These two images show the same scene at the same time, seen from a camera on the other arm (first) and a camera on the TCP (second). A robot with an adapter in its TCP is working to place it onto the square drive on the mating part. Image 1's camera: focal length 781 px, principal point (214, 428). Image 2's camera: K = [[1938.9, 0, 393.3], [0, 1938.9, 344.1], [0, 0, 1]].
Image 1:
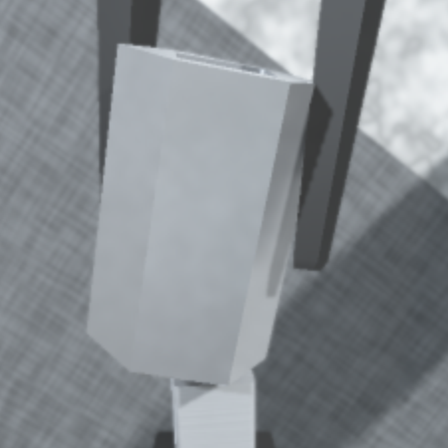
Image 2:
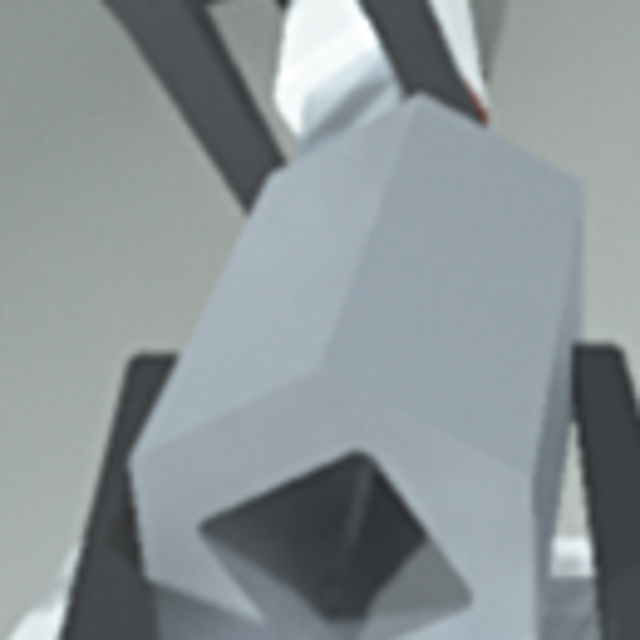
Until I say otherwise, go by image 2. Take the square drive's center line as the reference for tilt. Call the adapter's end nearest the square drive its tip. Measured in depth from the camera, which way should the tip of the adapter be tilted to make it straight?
Away from the camera
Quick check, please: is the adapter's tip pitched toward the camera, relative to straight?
Yes
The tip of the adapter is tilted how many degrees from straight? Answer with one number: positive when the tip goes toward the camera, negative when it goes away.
+6°
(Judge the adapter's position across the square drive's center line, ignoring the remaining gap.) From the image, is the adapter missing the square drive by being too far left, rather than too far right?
No
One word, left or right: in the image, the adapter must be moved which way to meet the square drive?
left
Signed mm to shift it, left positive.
3.6 mm
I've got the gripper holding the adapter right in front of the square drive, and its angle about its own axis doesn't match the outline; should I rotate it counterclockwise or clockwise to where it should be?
Rotate it 2° counterclockwise.
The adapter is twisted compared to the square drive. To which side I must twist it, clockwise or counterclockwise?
Counterclockwise
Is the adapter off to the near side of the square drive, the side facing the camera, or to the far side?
near
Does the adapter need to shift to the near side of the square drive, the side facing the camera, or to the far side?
far
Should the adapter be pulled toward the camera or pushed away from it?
pushed
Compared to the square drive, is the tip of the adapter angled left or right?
Right.
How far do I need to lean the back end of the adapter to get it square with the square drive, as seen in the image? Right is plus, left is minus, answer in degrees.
10°
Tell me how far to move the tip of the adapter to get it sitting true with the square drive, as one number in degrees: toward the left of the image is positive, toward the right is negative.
10°
